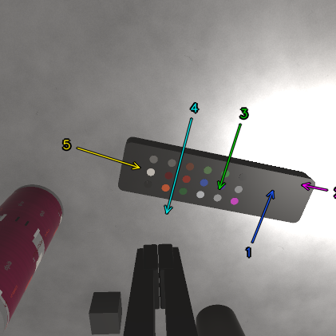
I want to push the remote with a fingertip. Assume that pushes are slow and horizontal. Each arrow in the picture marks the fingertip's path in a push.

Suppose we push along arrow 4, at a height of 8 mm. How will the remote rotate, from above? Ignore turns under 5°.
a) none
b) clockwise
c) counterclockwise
c
